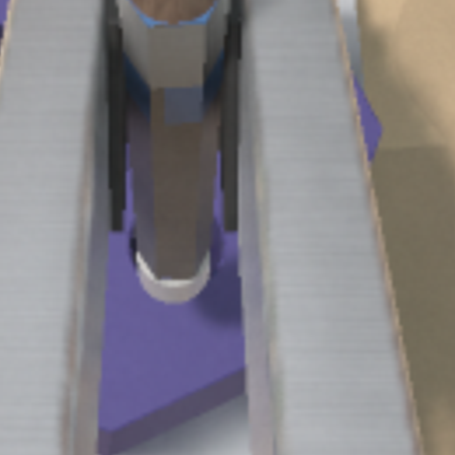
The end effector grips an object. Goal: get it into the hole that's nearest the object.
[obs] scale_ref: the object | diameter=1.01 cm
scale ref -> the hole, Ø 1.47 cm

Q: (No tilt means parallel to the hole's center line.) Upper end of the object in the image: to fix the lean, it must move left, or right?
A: right
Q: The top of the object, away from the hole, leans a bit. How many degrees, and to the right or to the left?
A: 3° to the left
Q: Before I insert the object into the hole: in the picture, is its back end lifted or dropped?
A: Lifted
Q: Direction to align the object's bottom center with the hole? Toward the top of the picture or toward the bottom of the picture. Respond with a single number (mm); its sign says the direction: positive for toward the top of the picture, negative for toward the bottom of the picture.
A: 8.5
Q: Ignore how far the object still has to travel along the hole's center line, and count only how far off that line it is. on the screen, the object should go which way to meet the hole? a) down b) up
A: b
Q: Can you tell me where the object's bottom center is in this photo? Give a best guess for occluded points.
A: (173, 269)
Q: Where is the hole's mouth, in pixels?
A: (176, 242)
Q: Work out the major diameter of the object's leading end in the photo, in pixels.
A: 57
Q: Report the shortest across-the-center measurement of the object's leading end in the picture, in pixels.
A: 56
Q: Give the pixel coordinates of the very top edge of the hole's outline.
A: (176, 196)
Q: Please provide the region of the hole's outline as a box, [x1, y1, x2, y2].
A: [130, 197, 223, 289]
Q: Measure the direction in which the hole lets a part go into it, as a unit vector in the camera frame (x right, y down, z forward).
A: [-0.05, 0.37, 0.93]
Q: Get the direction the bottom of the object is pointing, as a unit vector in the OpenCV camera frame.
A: [0.00, 0.43, 0.90]
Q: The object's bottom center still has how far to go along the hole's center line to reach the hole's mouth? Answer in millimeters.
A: Hard to tell from nearly end-on: roughly 10 to 37 mm. A look from the side would settle it.
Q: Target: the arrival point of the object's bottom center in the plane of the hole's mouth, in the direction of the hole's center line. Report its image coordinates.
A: (166, 297)
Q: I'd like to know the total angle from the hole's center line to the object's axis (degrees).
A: 5
